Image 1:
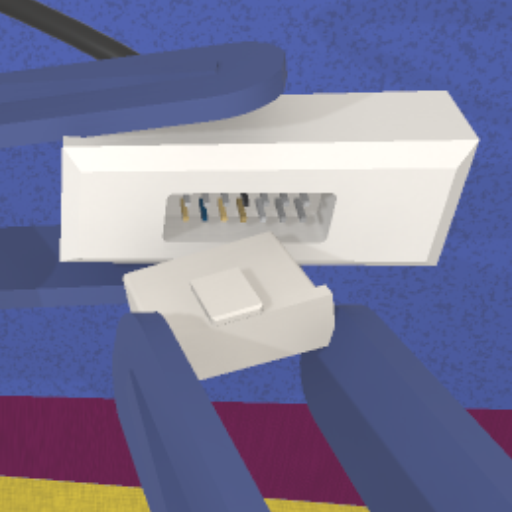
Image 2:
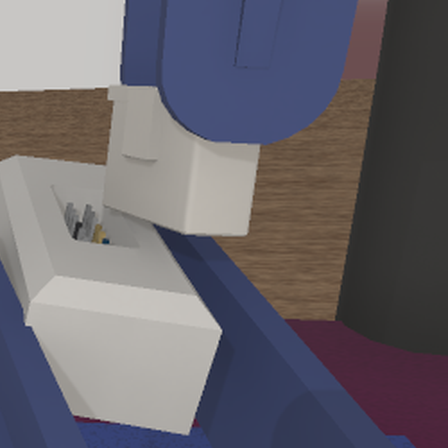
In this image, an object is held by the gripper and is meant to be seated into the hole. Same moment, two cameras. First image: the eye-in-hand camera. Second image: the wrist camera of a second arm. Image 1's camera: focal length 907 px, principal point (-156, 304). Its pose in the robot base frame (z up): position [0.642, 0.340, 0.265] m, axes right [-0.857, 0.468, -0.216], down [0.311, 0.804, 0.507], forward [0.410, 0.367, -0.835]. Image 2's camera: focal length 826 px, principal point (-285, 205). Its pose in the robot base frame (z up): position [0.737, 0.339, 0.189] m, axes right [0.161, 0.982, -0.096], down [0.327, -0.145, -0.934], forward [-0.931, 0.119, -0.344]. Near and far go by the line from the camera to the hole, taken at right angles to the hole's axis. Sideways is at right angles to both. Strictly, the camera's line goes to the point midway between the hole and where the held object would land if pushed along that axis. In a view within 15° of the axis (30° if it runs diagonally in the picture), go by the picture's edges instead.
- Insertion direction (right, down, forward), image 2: [-0.05, 0.93, 0.37]
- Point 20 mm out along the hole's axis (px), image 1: (269, 312)
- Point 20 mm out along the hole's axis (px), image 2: (127, 66)
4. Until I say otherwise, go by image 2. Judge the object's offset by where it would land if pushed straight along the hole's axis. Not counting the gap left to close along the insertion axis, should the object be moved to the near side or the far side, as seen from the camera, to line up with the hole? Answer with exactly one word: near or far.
far
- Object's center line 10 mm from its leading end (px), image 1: (224, 314)
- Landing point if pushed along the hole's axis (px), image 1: (197, 262)
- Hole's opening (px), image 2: (91, 213)
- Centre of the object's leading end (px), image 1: (199, 273)
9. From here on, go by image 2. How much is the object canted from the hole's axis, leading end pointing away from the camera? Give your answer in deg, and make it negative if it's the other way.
-11
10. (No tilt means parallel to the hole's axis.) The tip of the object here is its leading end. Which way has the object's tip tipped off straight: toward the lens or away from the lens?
Toward the lens, by 11°.
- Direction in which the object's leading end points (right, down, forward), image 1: [-0.01, -0.57, 0.82]
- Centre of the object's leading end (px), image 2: (167, 220)
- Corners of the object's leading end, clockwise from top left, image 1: (121, 273), (272, 228), (277, 272), (131, 314)
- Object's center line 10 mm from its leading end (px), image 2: (177, 140)
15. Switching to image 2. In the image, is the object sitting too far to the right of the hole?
Yes
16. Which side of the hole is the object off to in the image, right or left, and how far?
Right, 8.7 mm
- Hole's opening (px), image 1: (246, 218)
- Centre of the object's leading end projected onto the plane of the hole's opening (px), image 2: (162, 237)
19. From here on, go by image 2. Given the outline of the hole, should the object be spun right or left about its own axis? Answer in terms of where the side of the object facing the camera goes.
Left
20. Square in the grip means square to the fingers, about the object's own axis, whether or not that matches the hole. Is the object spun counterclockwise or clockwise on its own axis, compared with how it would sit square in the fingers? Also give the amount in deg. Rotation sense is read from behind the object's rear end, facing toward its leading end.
18 degrees counterclockwise
